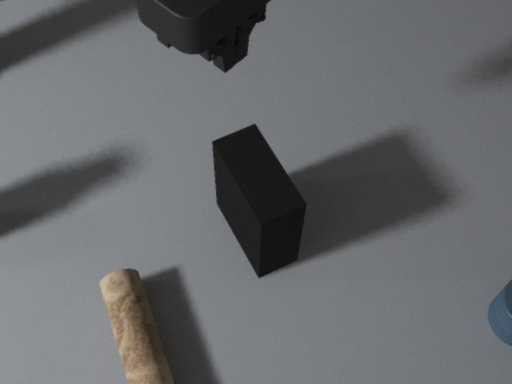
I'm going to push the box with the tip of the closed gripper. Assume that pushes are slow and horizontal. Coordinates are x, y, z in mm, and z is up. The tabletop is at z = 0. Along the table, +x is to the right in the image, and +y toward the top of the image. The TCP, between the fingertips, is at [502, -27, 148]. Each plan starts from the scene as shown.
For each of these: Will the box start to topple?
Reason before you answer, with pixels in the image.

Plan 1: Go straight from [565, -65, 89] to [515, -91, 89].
Center of mass: [257, 204]
Path: [317, 153] to [248, 184]
The push is 89 mm up, and the edge of the base is 18 mm past the center of mass.
Tipping takes table friction over about 0.2, and most tables have more.
Answer: Yes

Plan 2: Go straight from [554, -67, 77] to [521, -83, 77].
Center of mass: [257, 204]
Path: [300, 164] to [257, 184]
The push is 77 mm up, and the edge of the base is 18 mm past the center of mass.
Tipping takes table friction over about 0.2, and most tables have more.
Answer: Yes
